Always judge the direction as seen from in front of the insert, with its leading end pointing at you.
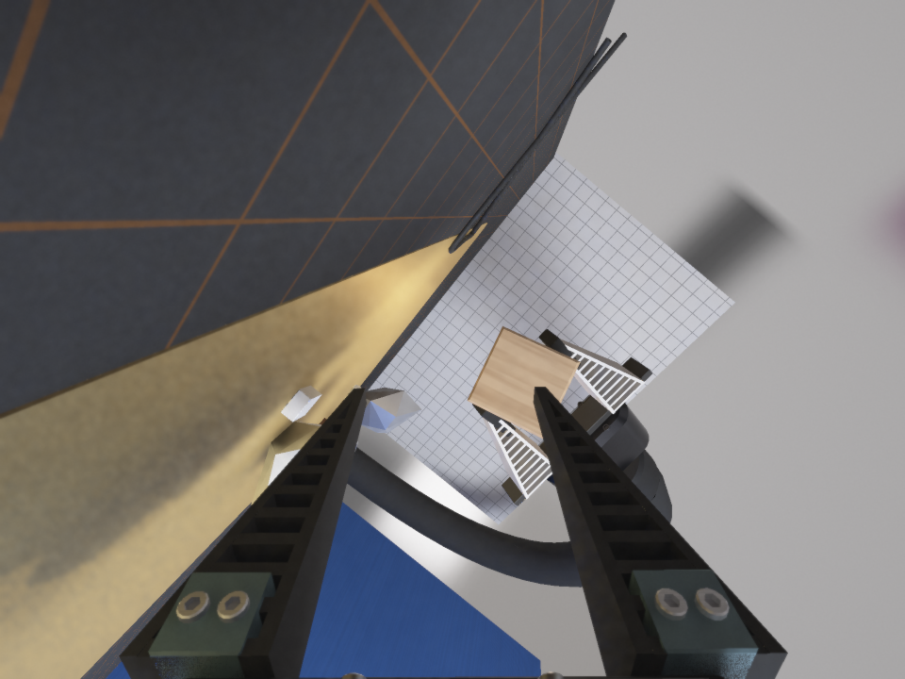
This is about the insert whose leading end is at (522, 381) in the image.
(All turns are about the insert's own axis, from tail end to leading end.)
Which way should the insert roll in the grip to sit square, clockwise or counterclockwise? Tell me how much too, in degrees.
Clockwise, 19°

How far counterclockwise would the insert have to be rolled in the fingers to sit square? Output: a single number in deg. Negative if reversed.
-19
